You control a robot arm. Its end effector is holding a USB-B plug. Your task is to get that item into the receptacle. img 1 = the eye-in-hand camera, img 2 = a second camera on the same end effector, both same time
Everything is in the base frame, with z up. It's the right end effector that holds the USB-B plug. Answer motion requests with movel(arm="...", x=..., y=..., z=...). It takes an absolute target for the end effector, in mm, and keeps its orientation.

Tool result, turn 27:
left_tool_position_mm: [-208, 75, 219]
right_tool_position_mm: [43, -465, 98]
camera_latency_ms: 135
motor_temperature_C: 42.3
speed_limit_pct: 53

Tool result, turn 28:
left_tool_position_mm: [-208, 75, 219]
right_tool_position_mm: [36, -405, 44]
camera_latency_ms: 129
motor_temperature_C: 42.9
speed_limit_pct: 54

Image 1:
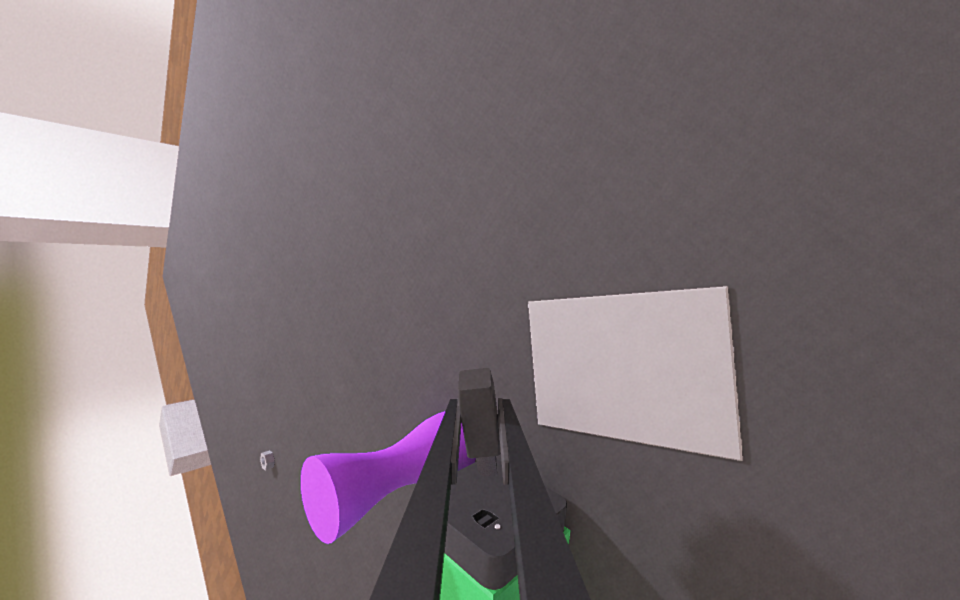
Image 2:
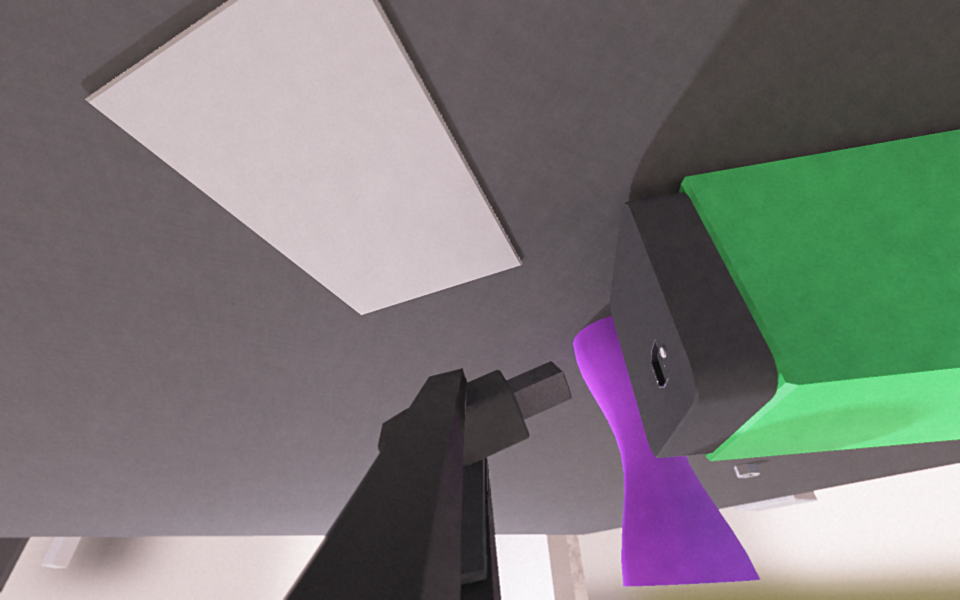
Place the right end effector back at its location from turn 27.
movel(arm="right", x=43, y=-465, z=98)
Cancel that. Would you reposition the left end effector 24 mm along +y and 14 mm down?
movel(arm="left", x=-208, y=99, z=205)
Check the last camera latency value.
129 ms
